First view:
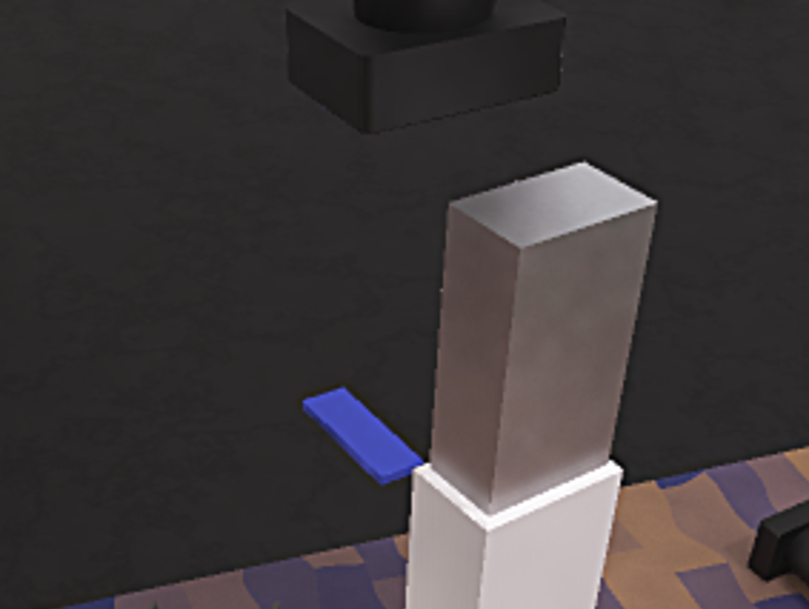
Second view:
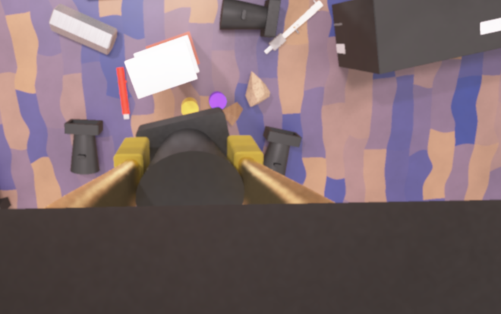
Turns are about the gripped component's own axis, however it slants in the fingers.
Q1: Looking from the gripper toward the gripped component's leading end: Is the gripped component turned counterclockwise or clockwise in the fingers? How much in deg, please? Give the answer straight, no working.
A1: Counterclockwise, 12°
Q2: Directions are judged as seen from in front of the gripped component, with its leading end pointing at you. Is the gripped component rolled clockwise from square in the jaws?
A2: Yes
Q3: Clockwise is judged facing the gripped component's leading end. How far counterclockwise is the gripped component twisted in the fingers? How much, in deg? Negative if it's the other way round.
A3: -12
